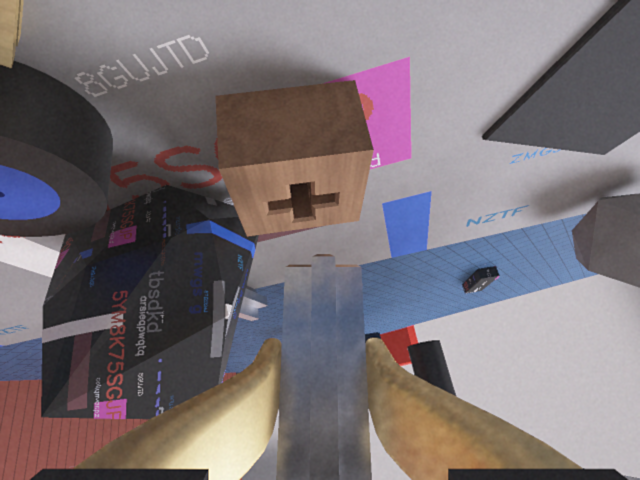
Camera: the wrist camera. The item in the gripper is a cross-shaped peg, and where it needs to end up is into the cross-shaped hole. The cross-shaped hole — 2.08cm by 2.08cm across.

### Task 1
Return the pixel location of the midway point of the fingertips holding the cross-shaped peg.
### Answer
[323, 368]

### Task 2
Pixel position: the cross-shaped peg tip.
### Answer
[323, 266]

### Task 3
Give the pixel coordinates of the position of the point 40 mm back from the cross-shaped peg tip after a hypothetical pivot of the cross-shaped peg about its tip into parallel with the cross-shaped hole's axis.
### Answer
[349, 426]

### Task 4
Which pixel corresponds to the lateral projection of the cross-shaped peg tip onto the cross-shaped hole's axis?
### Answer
[312, 269]

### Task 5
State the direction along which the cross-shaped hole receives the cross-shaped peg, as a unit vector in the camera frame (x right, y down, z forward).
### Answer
[-0.15, -0.90, 0.41]

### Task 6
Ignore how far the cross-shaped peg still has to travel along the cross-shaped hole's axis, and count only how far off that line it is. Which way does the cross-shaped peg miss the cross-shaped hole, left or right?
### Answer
right

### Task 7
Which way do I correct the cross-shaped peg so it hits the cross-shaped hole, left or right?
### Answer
left

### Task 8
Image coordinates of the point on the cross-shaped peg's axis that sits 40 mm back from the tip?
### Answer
[323, 428]

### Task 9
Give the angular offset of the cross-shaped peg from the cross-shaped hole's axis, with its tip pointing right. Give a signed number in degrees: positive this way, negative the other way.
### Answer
9

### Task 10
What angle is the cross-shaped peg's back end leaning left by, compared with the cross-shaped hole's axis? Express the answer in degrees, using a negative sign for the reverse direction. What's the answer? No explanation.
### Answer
9

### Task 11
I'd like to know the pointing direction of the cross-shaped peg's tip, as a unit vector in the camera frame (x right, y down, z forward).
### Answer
[0.00, -0.91, 0.42]

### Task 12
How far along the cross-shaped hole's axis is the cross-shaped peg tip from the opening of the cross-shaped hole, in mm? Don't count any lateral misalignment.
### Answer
21 mm

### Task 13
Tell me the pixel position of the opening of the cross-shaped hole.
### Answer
[302, 204]

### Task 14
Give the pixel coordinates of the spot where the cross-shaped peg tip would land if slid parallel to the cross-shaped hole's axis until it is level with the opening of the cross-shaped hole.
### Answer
[312, 201]
